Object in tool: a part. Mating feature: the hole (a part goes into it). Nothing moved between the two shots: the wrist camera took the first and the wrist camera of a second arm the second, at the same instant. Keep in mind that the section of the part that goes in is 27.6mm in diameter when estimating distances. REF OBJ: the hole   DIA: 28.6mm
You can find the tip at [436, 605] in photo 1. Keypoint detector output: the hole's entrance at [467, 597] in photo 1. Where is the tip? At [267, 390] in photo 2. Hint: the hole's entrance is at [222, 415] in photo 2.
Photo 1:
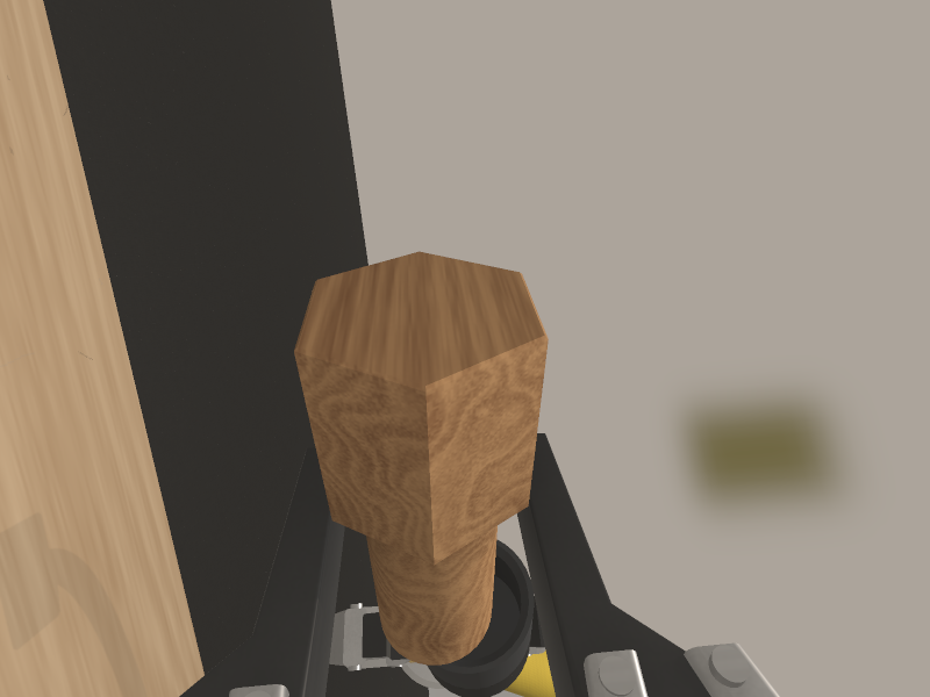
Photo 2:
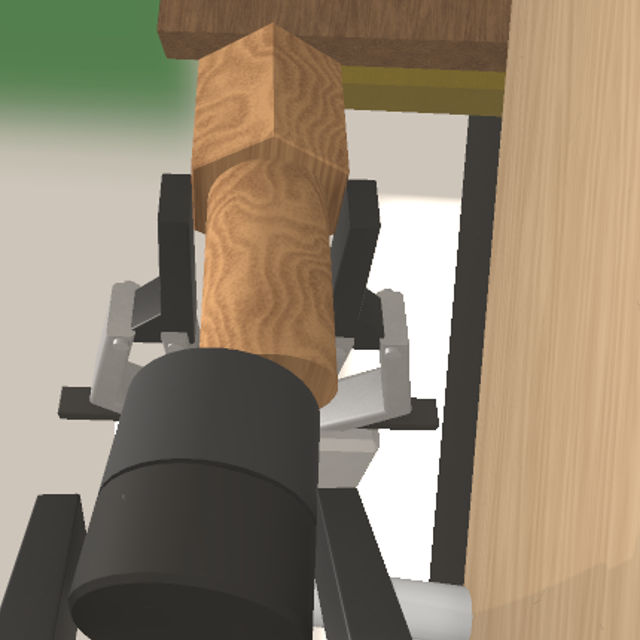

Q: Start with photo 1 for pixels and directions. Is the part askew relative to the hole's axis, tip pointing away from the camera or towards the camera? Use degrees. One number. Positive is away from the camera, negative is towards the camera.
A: -11

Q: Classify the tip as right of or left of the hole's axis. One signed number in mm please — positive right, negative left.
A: -8.3

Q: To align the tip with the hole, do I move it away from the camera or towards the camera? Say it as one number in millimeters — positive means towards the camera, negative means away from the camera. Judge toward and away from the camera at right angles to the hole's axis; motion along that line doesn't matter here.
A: -2.4

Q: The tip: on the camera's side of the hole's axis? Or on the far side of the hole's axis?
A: Camera's side

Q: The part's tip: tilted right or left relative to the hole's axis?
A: Left

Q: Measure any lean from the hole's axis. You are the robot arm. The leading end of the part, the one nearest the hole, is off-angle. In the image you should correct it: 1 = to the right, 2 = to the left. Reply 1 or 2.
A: 1
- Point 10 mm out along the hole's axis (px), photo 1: [465, 585]
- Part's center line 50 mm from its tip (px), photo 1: [429, 467]
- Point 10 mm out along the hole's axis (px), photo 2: [228, 375]
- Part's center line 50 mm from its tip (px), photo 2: [267, 199]
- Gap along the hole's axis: 10.9 mm
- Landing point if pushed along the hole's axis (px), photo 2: [262, 434]
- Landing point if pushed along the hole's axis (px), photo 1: [440, 617]
